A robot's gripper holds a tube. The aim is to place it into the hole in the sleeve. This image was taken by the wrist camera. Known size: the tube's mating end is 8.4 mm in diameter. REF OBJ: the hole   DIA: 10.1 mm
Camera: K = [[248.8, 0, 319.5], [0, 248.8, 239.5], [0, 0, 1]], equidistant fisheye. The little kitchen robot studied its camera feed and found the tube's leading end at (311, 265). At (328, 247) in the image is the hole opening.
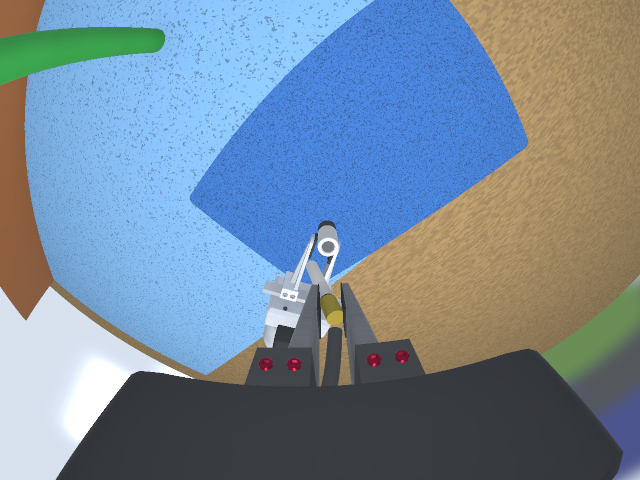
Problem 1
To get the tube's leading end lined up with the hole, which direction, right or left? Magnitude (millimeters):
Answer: 12.8 mm right
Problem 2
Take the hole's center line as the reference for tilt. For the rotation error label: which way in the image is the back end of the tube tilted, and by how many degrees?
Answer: Right, 14°
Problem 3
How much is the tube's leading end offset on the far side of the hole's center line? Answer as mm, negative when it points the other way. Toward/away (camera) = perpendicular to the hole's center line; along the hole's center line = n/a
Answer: +1.6
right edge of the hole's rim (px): (334, 247)
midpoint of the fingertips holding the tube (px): (330, 296)
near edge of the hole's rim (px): (328, 241)
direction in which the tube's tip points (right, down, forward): [-0.25, -0.39, 0.89]
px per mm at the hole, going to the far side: 1.1
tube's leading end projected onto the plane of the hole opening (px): (312, 249)
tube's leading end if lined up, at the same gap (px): (329, 263)
